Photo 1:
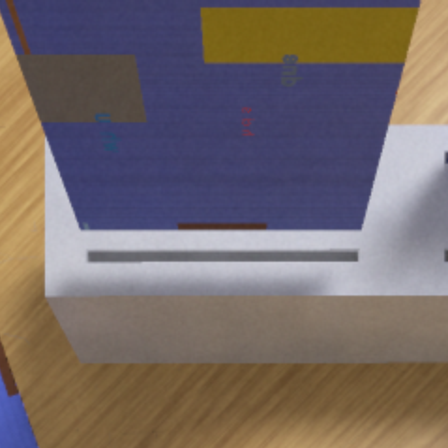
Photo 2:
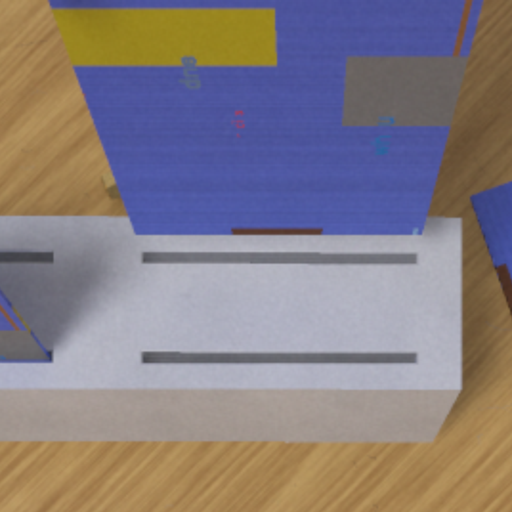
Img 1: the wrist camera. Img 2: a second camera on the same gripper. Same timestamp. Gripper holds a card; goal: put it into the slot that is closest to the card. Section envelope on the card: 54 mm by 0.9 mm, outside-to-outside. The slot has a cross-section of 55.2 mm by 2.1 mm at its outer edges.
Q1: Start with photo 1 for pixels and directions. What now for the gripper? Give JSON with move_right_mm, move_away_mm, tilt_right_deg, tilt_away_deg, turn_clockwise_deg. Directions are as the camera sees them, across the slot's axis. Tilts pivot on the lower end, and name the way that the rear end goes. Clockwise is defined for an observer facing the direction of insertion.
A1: {"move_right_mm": 0.0, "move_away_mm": -0.4, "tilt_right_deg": 0, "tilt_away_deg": 0, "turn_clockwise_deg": 0}
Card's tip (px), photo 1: [220, 228]
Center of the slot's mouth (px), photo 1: [222, 255]
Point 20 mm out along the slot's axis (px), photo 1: [219, 204]
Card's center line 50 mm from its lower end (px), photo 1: [211, 46]
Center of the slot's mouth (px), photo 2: [279, 257]
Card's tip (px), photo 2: [278, 232]
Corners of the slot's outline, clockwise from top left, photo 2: [142, 251], [416, 252], [416, 262], [142, 262]
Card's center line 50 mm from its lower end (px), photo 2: [268, 48]
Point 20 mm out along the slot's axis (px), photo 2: [277, 204]
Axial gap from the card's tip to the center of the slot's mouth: 11 mm
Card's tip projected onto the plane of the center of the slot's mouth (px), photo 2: [279, 258]
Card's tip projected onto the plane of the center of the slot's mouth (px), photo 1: [222, 254]
